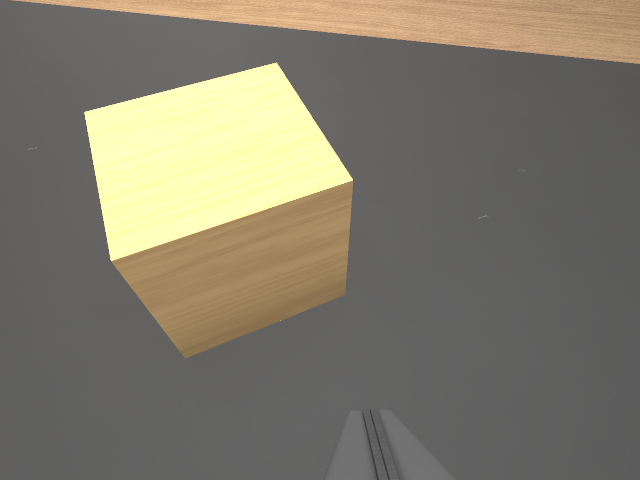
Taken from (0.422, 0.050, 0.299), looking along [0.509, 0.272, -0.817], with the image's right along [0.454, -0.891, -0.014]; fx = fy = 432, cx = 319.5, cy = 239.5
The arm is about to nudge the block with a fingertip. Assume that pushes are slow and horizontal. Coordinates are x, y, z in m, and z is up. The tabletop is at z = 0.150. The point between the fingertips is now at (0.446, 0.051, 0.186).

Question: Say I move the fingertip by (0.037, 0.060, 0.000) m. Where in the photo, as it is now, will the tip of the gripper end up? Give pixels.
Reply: (245, 233)

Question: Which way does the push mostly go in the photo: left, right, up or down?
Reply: up

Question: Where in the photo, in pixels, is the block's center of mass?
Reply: (229, 214)

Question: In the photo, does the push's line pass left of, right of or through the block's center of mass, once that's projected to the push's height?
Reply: Through it

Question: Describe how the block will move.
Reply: It slides along with almost no turn.

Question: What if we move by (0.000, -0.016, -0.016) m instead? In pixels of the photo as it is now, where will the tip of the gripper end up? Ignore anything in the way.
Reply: (422, 477)
